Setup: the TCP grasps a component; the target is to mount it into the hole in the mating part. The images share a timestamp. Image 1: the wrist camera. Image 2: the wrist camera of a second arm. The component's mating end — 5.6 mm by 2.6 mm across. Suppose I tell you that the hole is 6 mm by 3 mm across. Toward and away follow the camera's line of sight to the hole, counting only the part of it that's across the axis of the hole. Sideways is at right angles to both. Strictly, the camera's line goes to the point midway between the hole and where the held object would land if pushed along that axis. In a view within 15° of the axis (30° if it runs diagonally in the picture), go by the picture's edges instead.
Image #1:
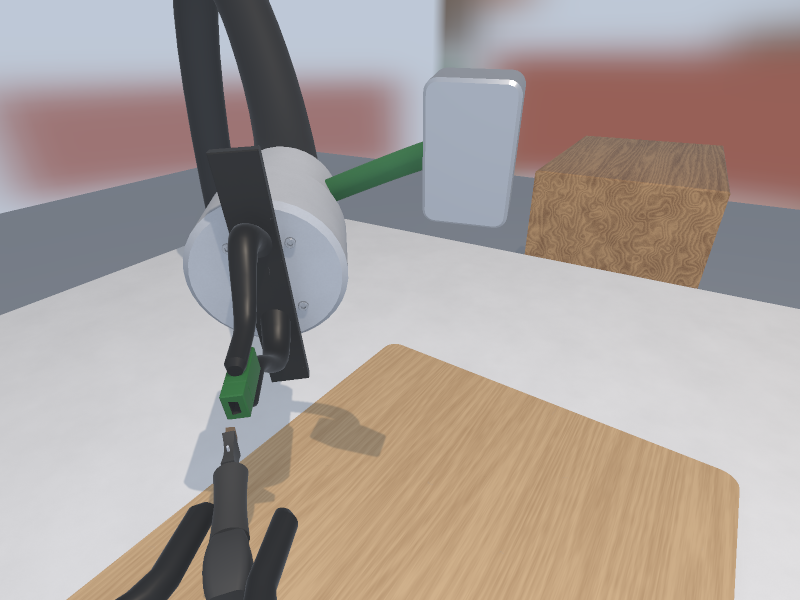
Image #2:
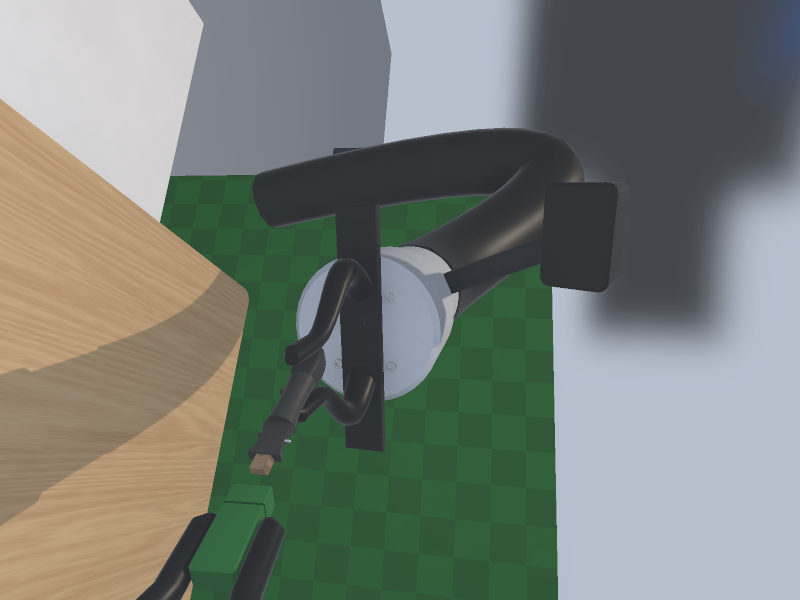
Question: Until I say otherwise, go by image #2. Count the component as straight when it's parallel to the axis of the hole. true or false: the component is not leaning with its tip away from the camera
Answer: false

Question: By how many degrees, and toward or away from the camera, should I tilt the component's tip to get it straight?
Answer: 12 degrees, toward the camera.

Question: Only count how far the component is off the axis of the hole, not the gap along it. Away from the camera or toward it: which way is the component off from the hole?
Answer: away

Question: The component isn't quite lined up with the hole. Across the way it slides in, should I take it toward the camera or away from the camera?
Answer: toward

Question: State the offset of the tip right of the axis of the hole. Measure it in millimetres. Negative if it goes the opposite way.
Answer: -2.0

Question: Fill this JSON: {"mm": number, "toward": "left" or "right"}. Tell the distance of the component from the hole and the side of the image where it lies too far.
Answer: {"mm": 2.0, "toward": "left"}
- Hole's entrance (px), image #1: (235,407)
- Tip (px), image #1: (231,433)
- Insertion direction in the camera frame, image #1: [-0.13, -0.55, 0.83]
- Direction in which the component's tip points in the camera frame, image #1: [-0.31, -0.44, 0.84]
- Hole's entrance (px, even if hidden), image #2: (254,494)
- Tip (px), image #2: (257,471)
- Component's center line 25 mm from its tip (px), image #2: (289,405)
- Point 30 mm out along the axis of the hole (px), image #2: (288,422)
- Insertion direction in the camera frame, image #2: [-0.06, 0.39, -0.92]
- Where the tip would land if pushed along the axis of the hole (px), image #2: (246,494)
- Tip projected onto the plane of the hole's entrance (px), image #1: (236,412)
